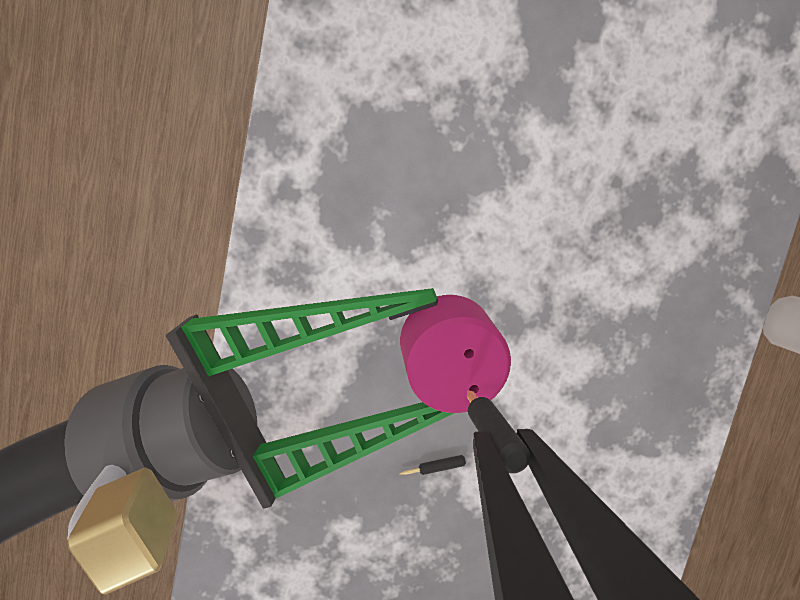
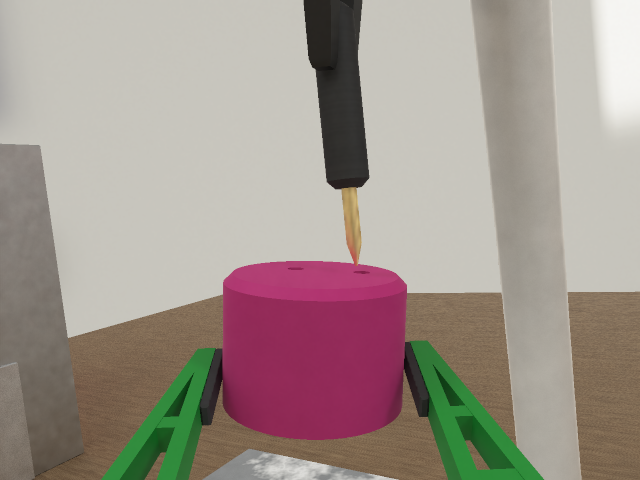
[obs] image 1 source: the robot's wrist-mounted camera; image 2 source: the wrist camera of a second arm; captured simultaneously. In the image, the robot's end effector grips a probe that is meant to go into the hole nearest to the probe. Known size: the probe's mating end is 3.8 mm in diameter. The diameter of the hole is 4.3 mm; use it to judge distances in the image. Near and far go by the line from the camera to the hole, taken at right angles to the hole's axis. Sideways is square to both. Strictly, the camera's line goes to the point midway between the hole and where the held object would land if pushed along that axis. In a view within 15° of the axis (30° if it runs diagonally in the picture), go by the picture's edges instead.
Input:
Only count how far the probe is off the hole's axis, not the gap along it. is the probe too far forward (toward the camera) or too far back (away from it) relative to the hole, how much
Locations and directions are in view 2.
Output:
too far forward, 2.8 mm
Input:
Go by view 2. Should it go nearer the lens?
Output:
No
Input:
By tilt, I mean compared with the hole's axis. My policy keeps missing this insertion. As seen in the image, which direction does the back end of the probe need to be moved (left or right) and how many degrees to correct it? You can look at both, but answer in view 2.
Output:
Right, 7 degrees
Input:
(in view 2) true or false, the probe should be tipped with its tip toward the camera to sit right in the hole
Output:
false
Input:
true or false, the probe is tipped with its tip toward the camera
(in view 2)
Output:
true
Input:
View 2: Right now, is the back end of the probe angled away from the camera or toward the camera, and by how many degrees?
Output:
Away from the camera, 3 degrees
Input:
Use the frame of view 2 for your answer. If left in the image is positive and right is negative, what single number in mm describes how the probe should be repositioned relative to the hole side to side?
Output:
-1.4 mm
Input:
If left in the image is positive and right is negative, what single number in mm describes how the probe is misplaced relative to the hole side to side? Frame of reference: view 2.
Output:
+1.4 mm
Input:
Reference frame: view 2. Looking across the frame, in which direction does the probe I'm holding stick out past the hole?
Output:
To the left.
